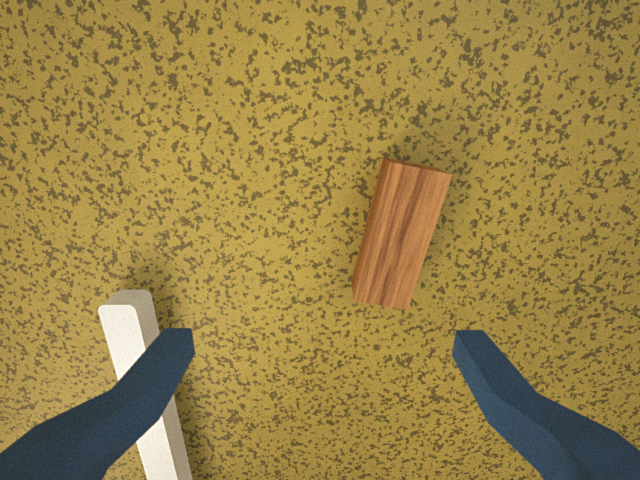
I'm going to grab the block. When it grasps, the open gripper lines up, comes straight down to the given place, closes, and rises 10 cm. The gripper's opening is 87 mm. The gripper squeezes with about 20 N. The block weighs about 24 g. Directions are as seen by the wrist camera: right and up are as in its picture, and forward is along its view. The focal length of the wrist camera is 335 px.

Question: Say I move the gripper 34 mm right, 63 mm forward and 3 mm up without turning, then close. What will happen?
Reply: It's held firmly, and lifts cleanly.

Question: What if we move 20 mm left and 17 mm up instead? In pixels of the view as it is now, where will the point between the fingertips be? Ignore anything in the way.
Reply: (263, 293)

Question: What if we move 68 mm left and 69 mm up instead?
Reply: (120, 135)
